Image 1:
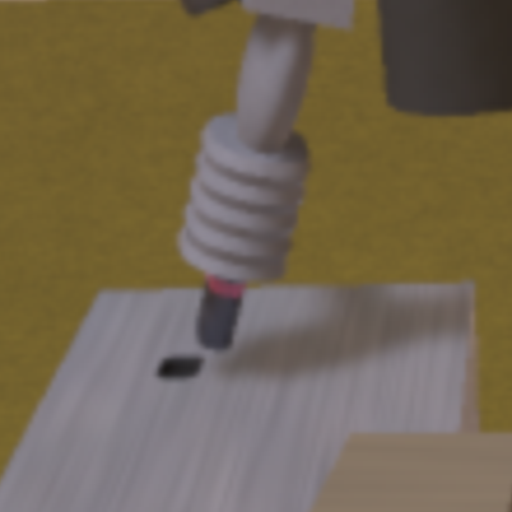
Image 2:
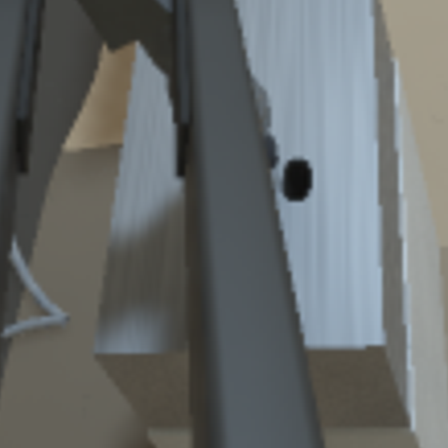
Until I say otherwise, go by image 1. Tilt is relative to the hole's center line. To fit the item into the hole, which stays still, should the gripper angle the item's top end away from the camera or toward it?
Angle the top end 6 degrees away from the camera.

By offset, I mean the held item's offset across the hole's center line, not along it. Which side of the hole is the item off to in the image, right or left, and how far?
Right, 3.2 mm

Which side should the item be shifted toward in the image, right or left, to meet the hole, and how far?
Left, 3.2 mm

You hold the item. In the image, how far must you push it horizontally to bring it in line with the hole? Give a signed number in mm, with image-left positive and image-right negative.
+3.2 mm

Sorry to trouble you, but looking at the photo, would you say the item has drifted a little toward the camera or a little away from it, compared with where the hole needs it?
toward

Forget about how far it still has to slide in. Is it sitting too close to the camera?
Yes

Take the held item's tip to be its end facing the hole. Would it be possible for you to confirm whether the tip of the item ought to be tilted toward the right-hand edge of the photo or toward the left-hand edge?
It ought to be tilted toward the right-hand edge.

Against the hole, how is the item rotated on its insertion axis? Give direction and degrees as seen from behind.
Anticlockwise 12°
